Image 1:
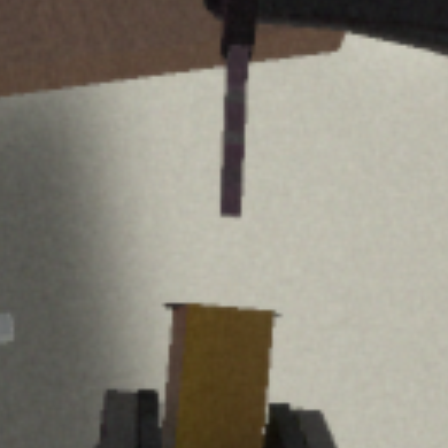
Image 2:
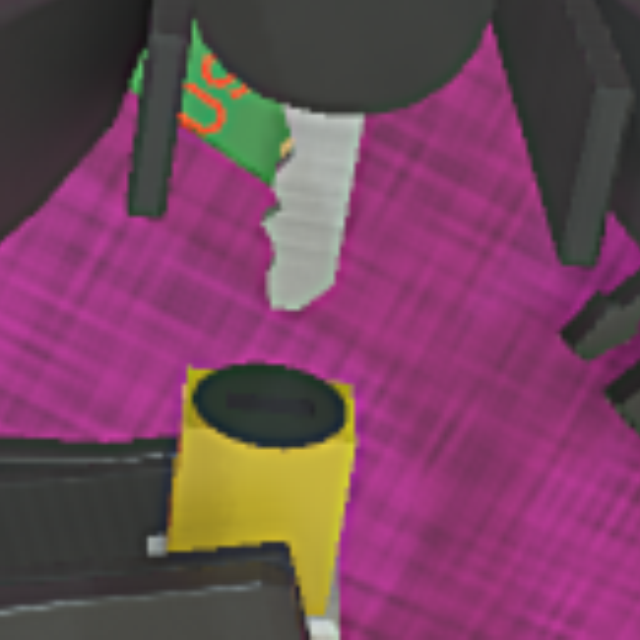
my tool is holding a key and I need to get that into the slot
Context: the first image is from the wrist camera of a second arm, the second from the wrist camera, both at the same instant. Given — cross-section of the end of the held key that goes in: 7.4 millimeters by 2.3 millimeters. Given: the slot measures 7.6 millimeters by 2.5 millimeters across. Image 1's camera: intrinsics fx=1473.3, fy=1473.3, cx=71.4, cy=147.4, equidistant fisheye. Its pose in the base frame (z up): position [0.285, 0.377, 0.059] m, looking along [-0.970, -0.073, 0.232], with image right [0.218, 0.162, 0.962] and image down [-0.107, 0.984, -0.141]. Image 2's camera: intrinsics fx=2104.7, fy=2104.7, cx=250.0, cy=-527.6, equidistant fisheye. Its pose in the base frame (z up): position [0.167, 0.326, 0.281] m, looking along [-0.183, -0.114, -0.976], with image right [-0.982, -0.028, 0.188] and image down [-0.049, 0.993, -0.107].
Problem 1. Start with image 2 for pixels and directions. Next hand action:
Turn the key 6° counterclockwise, as seen from its tail end. Then slide it straight in.
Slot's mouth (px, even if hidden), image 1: x=221, y=311
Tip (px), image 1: x=230, y=216
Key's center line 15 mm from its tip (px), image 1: x=236, y=84
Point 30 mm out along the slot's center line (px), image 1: x=242, y=47
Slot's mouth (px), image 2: x=270, y=404
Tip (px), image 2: x=284, y=302
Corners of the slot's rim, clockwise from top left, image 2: x=225, y=392, x=314, y=401, x=315, y=417, x=225, y=408
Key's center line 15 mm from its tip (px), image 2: x=312, y=144
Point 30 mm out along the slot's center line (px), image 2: x=316, y=97
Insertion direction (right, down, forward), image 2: [-0.12, 0.98, 0.15]
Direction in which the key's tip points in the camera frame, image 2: [-0.14, 0.98, 0.12]
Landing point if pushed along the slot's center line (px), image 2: x=269, y=405
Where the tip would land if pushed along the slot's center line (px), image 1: x=222, y=311
